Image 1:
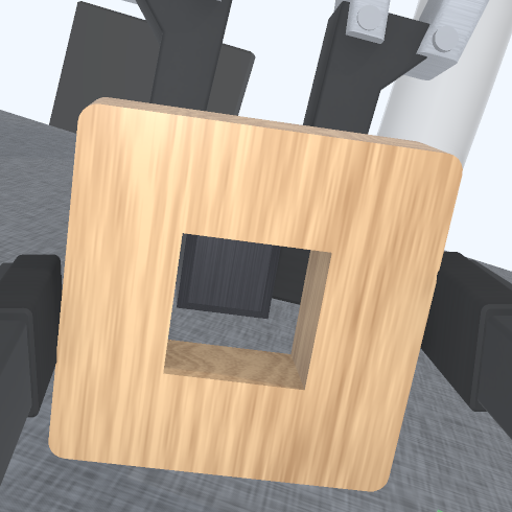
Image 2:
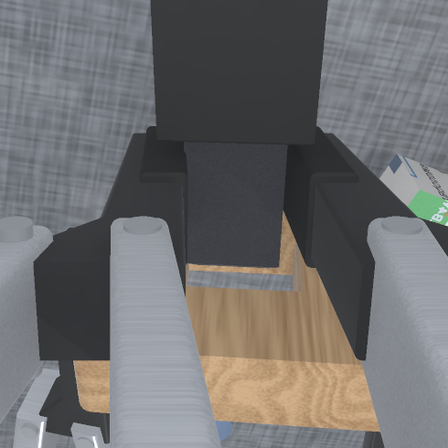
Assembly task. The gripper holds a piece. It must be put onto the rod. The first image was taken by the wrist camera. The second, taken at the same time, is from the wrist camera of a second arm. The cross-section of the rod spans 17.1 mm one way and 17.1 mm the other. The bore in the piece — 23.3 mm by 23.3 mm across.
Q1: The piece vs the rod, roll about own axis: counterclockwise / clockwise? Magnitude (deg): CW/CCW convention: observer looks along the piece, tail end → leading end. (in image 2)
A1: 0 degrees
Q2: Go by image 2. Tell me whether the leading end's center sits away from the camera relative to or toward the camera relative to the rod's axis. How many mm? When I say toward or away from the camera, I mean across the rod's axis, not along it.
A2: 1.6 mm away
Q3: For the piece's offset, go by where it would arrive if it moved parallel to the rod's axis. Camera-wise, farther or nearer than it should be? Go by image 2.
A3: Farther
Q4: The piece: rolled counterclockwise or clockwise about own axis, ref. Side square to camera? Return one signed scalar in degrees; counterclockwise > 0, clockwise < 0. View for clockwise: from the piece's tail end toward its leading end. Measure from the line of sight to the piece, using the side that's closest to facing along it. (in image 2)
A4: 0
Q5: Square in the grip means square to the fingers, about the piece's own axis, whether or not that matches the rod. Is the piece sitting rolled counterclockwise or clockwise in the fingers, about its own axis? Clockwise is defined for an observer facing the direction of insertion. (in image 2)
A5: clockwise
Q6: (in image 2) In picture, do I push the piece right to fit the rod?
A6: No
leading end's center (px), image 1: (237, 285)
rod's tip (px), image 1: (230, 271)
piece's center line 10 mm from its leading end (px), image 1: (242, 302)
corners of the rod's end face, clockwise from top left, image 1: (198, 230), (273, 240), (260, 311), (188, 302)
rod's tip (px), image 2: (233, 244)
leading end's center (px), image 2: (240, 249)
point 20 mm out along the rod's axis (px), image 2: (231, 318)
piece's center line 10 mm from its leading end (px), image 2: (239, 287)
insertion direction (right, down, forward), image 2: [-0.03, -0.84, -0.54]
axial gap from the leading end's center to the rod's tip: 2.5 mm
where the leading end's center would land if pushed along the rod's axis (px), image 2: (241, 239)
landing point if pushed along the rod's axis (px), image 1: (236, 281)
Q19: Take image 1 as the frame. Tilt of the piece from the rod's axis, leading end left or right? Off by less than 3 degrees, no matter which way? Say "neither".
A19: neither
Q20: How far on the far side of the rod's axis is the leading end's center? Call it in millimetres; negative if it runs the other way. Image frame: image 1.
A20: +2.1
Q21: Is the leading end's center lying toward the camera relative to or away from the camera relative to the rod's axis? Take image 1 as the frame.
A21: away
